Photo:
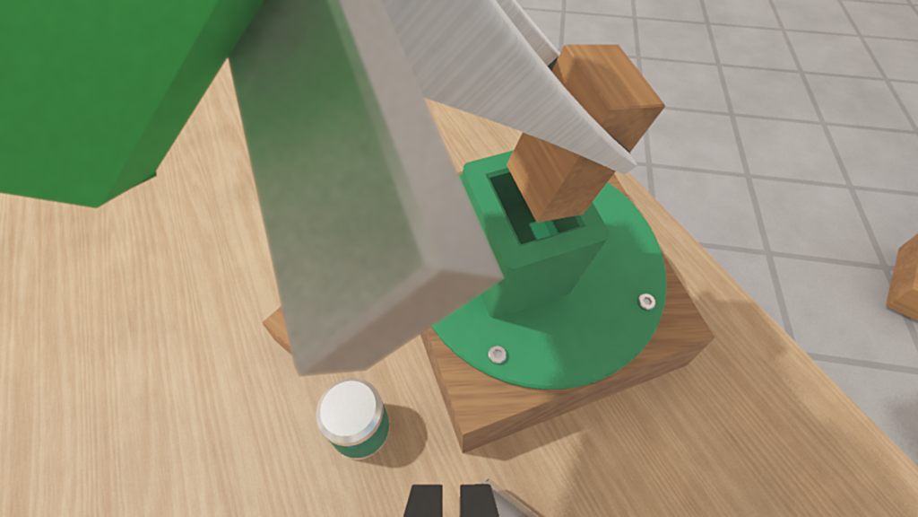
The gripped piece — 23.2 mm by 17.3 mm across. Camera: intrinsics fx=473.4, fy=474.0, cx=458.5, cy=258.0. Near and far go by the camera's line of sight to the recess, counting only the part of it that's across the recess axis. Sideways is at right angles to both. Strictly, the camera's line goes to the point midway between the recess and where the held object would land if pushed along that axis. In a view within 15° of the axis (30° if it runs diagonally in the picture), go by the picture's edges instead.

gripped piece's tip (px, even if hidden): (543, 190)
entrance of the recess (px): (534, 199)
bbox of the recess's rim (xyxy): [489, 160, 581, 242]
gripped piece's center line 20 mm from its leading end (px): (571, 145)
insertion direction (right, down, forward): [-0.05, 0.45, 0.89]
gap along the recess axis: 5.1 mm
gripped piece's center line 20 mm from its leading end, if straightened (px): (559, 149)
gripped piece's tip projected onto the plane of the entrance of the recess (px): (540, 199)
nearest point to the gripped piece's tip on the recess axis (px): (537, 190)
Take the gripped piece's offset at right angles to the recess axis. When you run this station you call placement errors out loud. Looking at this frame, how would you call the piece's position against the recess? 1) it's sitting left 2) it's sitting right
2
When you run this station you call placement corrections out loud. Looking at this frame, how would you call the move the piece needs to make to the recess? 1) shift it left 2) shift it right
1
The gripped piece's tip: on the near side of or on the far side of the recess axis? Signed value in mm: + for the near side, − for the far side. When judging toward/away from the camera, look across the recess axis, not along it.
-0.9
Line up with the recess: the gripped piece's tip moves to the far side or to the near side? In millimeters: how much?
0.9 mm to the near side
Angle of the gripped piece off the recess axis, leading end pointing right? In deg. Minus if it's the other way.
-8
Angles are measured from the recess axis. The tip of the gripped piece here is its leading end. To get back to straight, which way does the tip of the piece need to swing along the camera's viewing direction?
Away from the camera
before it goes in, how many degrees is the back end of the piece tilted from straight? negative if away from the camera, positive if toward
-10°
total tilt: 13°
